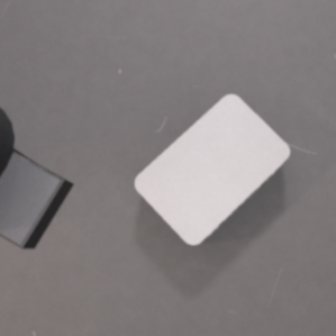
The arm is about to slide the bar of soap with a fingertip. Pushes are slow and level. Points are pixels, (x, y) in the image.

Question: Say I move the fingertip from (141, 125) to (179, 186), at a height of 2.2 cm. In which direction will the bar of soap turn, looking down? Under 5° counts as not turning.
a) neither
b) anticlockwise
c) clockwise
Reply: b

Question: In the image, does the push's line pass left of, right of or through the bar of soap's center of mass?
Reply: Left of it
